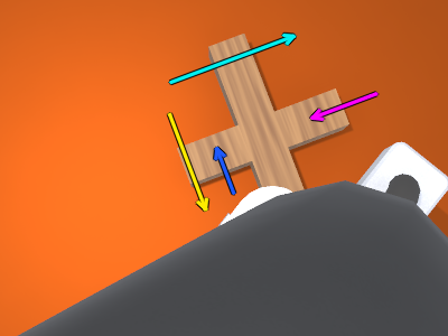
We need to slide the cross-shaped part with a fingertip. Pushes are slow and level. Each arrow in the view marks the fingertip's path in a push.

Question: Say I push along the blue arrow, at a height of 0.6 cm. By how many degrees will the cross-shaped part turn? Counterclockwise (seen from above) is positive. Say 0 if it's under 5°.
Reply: -20
